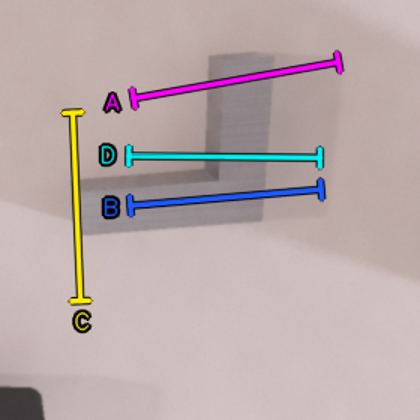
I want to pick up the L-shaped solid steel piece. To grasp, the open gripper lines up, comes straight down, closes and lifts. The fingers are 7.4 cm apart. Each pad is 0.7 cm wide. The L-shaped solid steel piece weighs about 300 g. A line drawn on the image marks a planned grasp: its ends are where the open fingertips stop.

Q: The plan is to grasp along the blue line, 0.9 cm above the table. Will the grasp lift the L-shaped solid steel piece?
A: No
